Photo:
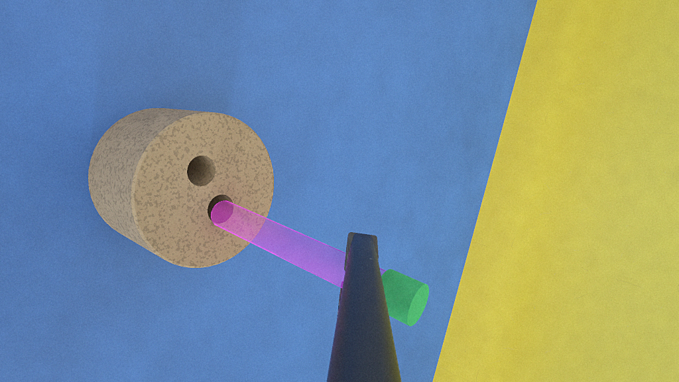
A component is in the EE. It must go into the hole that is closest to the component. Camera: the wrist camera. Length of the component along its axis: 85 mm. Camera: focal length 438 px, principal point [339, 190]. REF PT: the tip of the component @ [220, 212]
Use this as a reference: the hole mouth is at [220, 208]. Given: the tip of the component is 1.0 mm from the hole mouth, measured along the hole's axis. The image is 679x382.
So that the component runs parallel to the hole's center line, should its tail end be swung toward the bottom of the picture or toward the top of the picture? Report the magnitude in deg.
4 degrees up

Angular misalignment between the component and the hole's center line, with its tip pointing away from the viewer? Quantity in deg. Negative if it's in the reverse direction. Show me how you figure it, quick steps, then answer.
Tip at [220, 212]
50 mm back along its center line: [321, 259]
If it were straight, that would be at [309, 245]
The difference has a component of 18.6 px away from the viewer
At about 2.17 px/mm, that's 18.6 / 2.17 = 8.6 mm
Its tail end leans asin(8.6 / 50) = 10° that way, so its tip points toward the viewer
Answer: -10

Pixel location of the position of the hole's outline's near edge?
[208, 204]

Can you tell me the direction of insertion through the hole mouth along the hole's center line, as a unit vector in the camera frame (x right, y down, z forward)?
[-0.72, -0.16, 0.67]

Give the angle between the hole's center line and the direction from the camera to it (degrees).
34

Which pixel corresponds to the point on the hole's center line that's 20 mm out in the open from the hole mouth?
[251, 219]

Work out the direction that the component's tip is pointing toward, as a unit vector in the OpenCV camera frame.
[-0.79, -0.28, 0.54]

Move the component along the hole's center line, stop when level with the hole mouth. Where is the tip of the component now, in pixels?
[219, 212]
